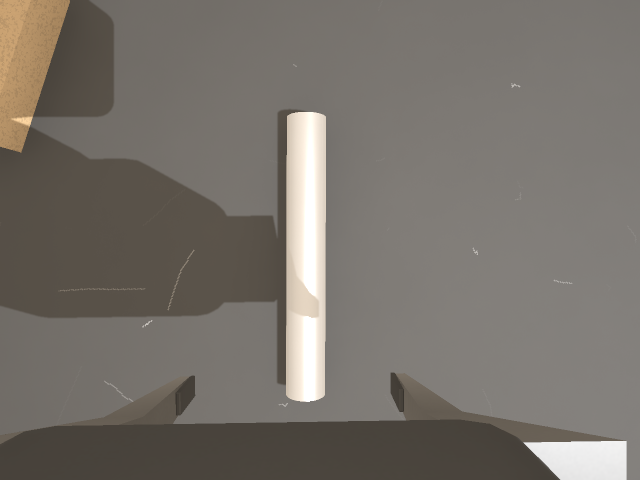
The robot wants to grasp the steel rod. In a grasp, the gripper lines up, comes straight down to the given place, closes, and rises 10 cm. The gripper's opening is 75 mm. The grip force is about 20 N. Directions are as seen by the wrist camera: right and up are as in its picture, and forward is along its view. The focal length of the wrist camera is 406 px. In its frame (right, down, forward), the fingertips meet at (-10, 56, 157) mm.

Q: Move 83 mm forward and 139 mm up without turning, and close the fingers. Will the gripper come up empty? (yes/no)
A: yes
